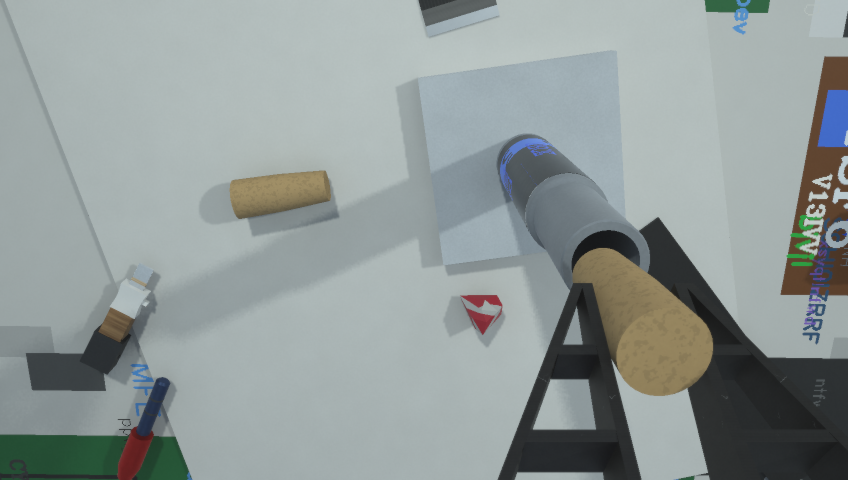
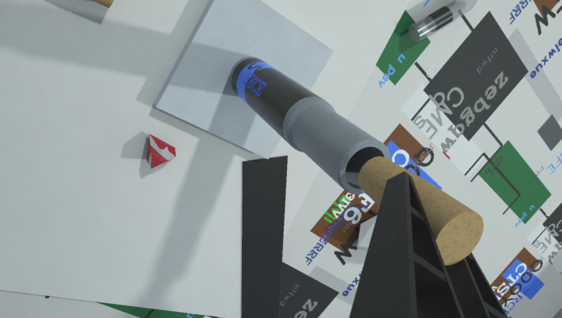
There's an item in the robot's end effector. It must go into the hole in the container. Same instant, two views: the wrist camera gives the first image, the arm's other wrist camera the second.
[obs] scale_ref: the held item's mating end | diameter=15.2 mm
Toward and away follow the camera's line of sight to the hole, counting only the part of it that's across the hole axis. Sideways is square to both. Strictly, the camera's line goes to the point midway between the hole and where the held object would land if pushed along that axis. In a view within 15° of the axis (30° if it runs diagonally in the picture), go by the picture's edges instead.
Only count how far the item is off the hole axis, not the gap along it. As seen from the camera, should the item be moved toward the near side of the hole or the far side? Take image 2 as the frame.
far
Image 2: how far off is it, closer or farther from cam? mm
closer, 3.4 mm
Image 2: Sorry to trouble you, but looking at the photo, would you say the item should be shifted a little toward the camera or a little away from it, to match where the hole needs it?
away
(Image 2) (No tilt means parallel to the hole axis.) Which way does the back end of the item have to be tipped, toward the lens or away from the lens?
Toward the lens
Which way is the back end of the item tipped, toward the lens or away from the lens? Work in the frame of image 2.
Away from the lens
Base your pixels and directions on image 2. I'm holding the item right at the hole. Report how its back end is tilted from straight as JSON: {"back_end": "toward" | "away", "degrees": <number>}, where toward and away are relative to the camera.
{"back_end": "away", "degrees": 2}
